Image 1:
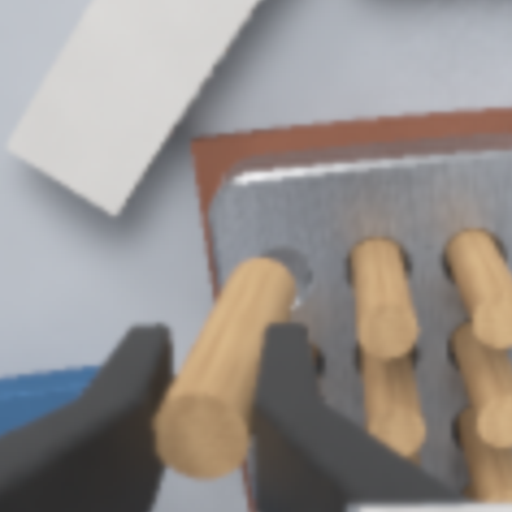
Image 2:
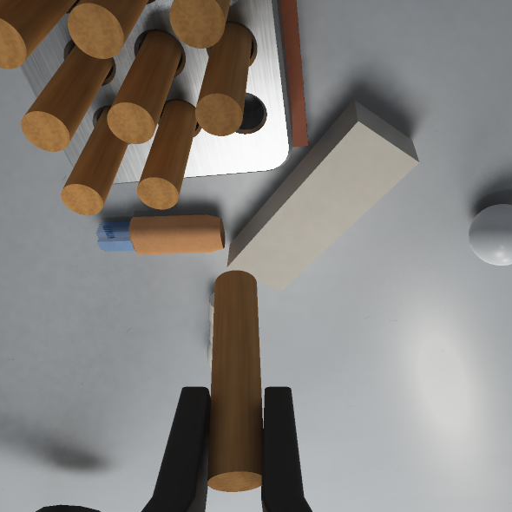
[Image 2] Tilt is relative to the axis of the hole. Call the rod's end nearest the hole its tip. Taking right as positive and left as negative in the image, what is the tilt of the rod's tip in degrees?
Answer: -4°
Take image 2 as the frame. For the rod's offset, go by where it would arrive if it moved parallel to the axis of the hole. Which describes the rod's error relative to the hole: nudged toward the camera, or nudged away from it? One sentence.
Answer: It's nudged away from the camera.
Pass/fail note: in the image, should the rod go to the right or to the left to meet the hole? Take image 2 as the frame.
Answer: To the left
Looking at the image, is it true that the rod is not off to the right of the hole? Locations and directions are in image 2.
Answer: No
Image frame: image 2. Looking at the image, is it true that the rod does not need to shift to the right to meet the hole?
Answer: Yes
